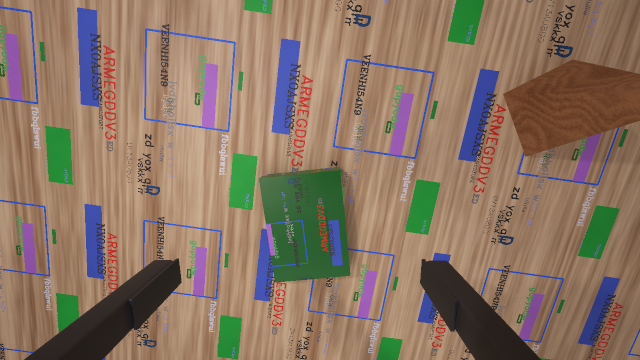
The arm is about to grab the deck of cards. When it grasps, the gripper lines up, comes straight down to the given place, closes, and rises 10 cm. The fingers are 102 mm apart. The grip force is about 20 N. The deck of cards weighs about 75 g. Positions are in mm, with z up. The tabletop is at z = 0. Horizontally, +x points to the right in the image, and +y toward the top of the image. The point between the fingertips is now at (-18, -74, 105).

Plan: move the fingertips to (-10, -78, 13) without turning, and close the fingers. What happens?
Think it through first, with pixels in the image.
Open fingertips: (256, 210) and (385, 210)
Their height above the table: 13 mm
Way in: clear.
The fingers overlap it by 4 mm from their tips.
Width at the pads: 61 mm
Once gripped, the pads press on it head-on.
Weight: about 75 g
Center of mass: (307, 224), 14 mm horizontally from the middle of where it's gripped
The pads can hold that.
Answer: It's held firmly, and lifts cleanly.
